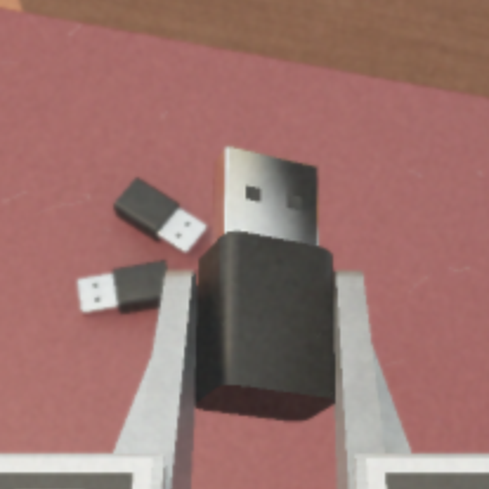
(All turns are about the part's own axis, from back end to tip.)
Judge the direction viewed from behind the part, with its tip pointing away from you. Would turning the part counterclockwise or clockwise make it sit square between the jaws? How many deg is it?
Counterclockwise, 25°

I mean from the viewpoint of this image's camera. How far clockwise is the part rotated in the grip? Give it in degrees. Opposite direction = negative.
25

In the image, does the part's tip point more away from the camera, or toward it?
Away
